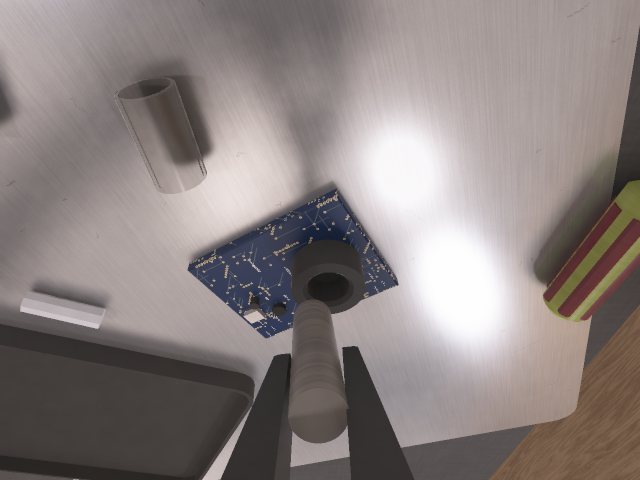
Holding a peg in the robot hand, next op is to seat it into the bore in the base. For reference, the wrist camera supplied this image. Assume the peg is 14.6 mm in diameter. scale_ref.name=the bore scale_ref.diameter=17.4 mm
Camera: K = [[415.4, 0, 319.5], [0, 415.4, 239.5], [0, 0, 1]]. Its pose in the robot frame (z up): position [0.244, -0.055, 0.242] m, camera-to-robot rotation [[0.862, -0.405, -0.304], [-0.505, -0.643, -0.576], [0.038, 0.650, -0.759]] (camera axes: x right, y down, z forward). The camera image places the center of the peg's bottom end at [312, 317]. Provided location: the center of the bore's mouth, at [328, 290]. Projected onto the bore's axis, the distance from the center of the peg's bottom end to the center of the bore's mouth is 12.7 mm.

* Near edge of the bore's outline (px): [327, 275]
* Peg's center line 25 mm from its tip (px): [314, 346]
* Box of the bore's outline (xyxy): [307, 275, 349, 304]
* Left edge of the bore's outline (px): [307, 291]
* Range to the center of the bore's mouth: 17.0 cm
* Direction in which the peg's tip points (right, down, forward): [-0.04, -0.19, 0.98]
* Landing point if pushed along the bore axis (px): [311, 292]
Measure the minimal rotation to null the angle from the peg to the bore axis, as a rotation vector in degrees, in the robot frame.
[25, -15, 0]
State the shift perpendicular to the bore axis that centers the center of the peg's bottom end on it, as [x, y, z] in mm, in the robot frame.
[6.5, -2.3, 0.0]
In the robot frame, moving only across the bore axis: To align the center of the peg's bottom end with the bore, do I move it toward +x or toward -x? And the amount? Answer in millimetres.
6.5 mm +x
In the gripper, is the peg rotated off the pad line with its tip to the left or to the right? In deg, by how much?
4 degrees left
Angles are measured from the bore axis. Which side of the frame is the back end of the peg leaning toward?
Right
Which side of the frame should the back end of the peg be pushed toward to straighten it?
Left
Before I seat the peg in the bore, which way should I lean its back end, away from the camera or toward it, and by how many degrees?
Away from the camera, by 29 degrees.
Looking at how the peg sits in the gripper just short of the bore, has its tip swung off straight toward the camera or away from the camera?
Its tip has swung 29° away from the camera.
